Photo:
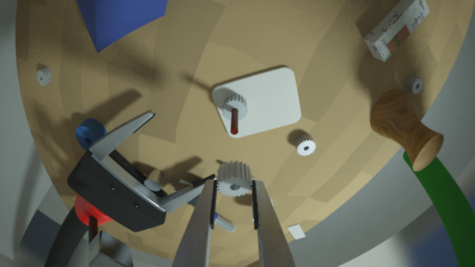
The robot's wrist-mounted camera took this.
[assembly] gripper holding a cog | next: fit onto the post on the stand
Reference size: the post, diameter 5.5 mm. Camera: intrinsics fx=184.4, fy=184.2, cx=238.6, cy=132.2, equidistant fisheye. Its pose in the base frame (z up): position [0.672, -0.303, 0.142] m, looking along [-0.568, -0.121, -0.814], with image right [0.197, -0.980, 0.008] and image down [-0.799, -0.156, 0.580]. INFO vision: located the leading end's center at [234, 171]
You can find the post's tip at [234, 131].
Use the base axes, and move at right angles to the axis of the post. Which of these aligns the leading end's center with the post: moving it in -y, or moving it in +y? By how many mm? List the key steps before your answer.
Move right ≈ -0.3 mm, along [0.17, -0.99, 0.00]
Move away from the camera ≈ -11.9 mm, along [-0.99, -0.17, 0.00]
y: -0.3 × -0.99 + -11.9 × -0.17 = 2.3 mm
So: +y, 2.3 mm
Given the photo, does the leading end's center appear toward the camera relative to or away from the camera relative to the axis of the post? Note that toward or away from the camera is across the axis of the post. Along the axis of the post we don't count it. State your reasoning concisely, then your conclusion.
Leading end at [234, 171], post at [234, 131]
Gap along the axis ≈ 25.0 mm
Pushed straight on, it lands at [234, 145]
Its miss has a component of 13.9 px away from the camera
Scale that way ≈ 1.16 px/mm
Offset = 13.9 / 1.16 = 12.0 mm
So: away
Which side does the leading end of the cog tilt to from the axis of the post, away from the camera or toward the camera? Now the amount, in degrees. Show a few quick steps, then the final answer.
If it were straight, the cog would be seen about 48° from end-on
It's seen about 51° from end-on
Its rear end leans 51 - 48 = 3° away from the camera, so its leading end points toward the camera
So: toward, 3°
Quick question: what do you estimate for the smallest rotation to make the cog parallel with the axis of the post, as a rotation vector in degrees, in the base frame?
[-3, 3, 0]
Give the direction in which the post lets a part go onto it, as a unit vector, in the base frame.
[0.00, 0.00, -1.00]
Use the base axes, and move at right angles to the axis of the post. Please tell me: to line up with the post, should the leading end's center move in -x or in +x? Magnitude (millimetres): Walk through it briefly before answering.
Move right ≈ -0.3 mm, along [0.17, -0.99, 0.00]
Move away from the camera ≈ -11.9 mm, along [-0.99, -0.17, 0.00]
x: -0.3 × 0.17 + -11.9 × -0.99 = 11.7 mm
So: +x, 11.7 mm
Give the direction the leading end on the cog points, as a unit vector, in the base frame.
[0.04, 0.05, -1.00]
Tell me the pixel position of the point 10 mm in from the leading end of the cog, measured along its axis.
[234, 185]
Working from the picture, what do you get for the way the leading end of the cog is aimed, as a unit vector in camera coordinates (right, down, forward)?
[-0.05, -0.62, 0.78]
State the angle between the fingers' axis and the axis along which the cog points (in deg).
4°
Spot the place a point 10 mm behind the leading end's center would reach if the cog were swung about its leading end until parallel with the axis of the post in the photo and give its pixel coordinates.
[233, 184]
